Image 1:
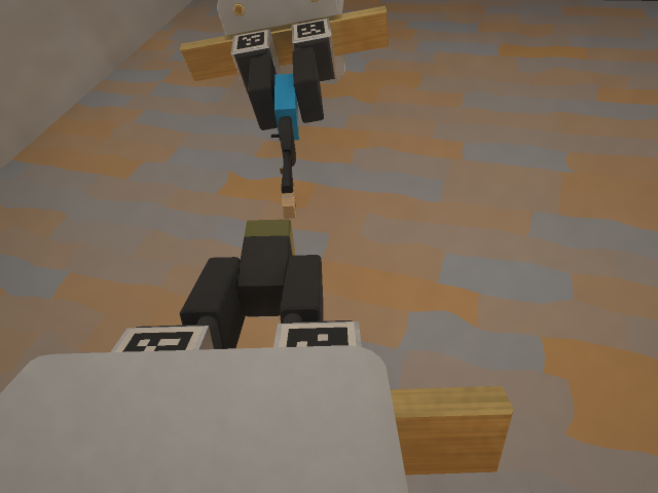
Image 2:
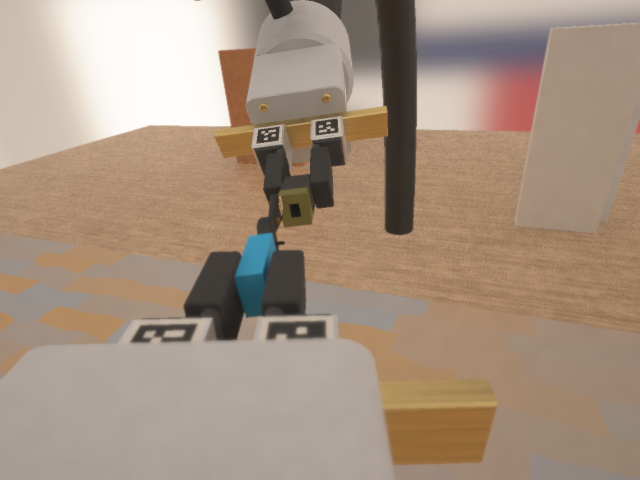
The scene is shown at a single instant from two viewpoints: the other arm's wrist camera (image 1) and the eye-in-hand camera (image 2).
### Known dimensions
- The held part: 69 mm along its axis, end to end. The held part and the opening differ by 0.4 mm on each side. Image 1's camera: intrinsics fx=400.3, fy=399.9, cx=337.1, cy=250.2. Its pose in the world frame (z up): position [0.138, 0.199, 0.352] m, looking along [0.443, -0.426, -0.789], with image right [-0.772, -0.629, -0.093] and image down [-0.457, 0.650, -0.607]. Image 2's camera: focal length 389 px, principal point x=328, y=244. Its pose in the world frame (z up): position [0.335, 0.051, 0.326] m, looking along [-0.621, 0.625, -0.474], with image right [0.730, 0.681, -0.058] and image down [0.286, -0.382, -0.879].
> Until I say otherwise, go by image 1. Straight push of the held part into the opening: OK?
Not yet. Tilt the held part's tail end 4° right, pivoting on its tip. Shift the held part 4.6 mm left and 7.5 mm away from the camera. Then guide it straight in.
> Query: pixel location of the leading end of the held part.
x=288, y=212
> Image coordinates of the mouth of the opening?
x=271, y=237
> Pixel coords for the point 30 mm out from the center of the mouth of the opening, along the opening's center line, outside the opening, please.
x=278, y=175
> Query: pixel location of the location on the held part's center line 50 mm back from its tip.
x=287, y=117
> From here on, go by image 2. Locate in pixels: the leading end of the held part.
x=277, y=202
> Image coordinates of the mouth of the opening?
x=295, y=210
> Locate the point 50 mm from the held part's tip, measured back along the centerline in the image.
x=263, y=261
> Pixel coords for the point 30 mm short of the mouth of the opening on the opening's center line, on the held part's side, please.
x=286, y=244
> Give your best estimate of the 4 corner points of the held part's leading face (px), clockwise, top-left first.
x=272, y=197, x=280, y=195, x=283, y=208, x=275, y=209
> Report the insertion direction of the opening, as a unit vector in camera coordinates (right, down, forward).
[0.04, -0.50, 0.86]
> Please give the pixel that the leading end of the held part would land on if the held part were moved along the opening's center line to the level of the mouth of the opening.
x=279, y=198
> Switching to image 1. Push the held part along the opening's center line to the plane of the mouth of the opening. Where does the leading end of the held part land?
x=288, y=222
